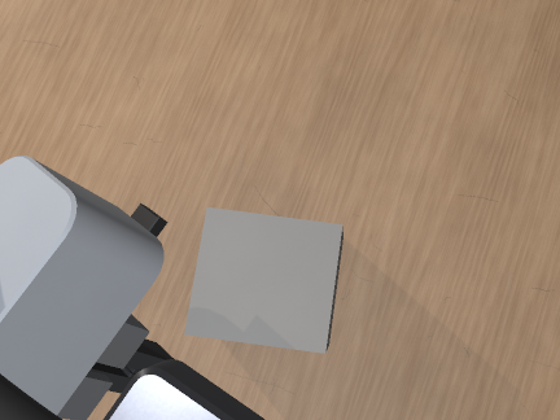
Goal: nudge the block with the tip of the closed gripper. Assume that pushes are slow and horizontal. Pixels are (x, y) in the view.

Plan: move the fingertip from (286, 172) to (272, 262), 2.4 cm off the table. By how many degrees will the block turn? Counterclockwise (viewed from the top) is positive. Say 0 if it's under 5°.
0
